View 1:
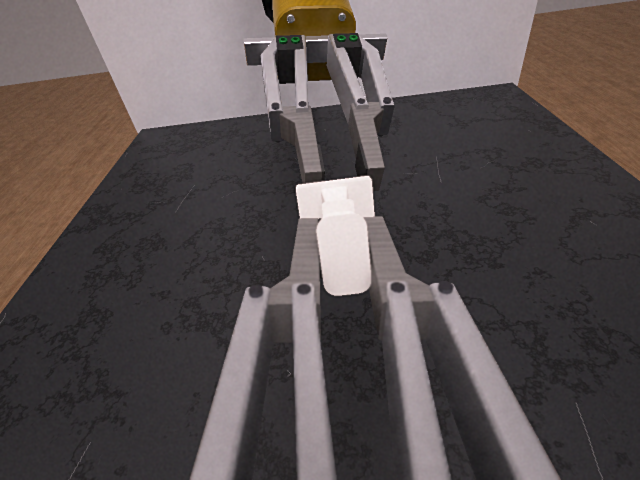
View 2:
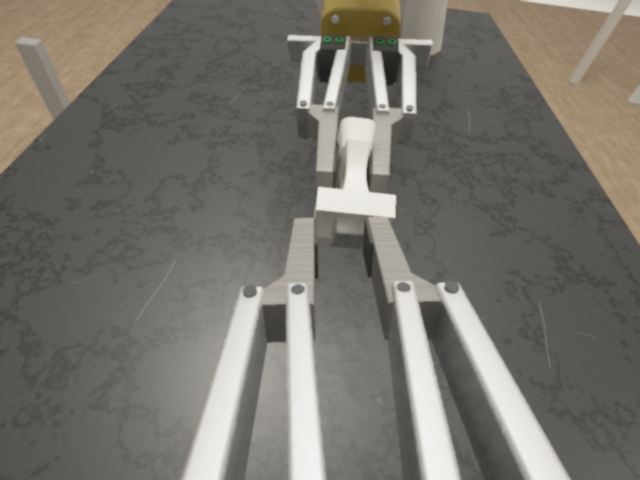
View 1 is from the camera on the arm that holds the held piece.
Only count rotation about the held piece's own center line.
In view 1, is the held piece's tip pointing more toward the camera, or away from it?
Away

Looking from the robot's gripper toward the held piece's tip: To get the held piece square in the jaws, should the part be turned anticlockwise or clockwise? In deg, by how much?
6° clockwise

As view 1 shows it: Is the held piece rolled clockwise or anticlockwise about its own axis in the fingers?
Anticlockwise
